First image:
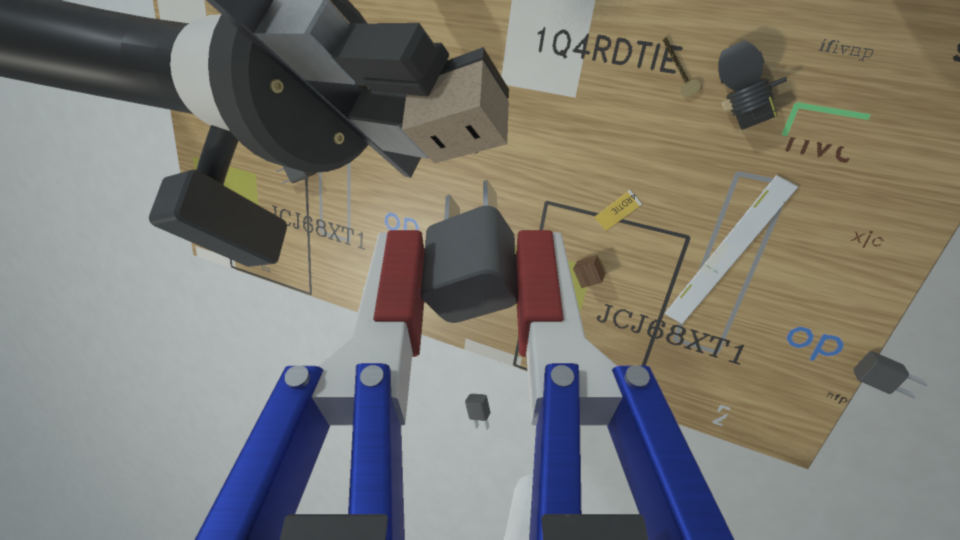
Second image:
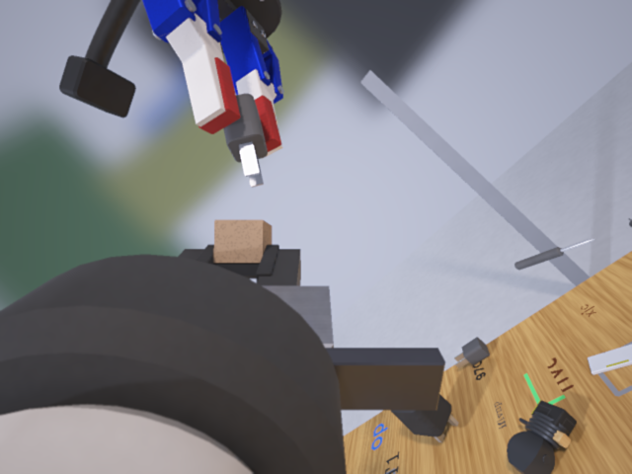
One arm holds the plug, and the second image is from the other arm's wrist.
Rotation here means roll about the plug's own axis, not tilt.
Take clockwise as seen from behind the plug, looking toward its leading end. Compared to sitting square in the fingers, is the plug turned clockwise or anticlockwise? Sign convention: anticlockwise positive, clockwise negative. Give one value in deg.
27
